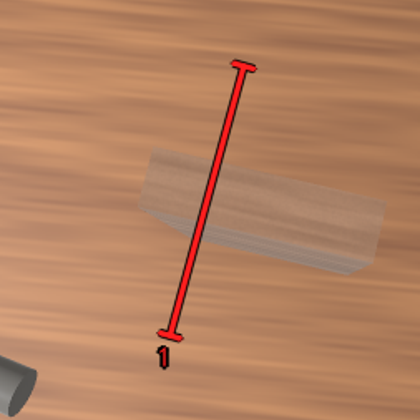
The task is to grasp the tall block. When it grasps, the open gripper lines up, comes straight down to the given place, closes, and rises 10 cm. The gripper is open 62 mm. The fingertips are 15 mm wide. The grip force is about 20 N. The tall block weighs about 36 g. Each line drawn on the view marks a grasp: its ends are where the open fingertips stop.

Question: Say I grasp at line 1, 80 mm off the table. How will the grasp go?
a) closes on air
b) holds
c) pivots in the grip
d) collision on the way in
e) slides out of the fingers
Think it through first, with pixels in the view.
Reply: Open fingertips: (170, 335) and (243, 66)
Way in: clear.
Between the pads: nothing. They close 5 mm short of it.
Answer: a
